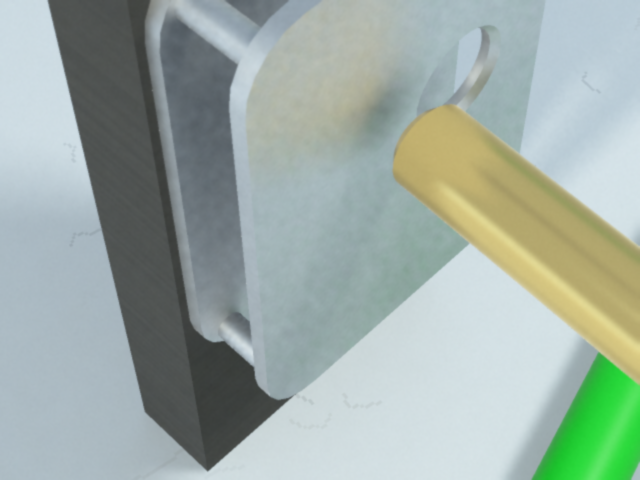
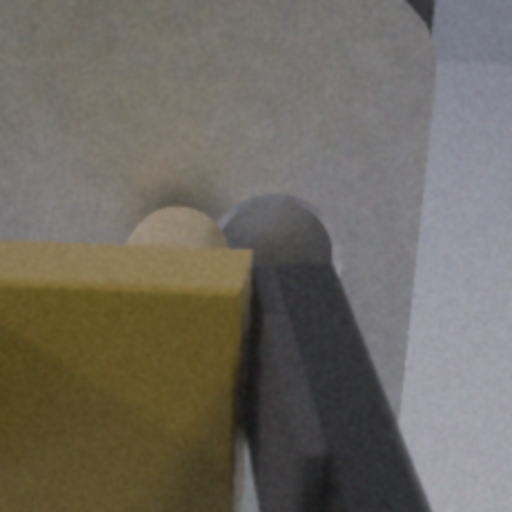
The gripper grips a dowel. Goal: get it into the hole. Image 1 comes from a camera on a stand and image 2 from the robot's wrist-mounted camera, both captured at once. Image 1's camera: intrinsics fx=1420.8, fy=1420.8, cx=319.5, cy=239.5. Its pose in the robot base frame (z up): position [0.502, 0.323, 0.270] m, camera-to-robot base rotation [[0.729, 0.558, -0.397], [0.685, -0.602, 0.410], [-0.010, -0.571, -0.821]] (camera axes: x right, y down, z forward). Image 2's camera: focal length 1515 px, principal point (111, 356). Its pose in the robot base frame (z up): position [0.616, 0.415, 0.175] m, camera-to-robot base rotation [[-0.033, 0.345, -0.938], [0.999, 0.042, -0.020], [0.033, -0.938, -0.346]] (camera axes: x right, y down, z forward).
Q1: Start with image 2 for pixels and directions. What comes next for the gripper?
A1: Tilt the dowel's rear end 5° right and 4° to the far side, pivoting on its leading end. Move the dowel 12.3 mm right and 2.4 mm to the far side. Then push it straight in.
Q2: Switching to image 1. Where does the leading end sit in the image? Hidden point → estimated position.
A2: (420, 139)
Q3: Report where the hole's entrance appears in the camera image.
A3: (459, 80)
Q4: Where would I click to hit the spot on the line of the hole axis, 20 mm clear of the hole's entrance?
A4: (569, 158)
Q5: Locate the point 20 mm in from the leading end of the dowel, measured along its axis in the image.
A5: (526, 223)
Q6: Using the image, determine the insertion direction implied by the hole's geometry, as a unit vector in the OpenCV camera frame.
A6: [-0.71, -0.58, 0.41]
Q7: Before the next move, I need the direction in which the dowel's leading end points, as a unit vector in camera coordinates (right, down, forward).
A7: [-0.64, -0.58, 0.50]
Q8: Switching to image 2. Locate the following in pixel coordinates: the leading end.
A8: (179, 254)
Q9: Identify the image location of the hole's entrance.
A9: (273, 259)
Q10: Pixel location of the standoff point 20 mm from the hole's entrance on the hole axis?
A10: (280, 307)
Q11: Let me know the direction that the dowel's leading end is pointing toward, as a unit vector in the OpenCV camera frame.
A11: [0.15, -0.27, 0.95]
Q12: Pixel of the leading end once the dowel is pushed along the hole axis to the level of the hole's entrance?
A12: (179, 246)
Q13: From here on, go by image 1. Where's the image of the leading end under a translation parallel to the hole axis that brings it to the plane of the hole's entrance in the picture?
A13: (399, 123)
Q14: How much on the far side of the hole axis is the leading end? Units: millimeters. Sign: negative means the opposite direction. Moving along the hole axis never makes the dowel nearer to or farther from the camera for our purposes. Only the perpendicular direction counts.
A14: -8.0
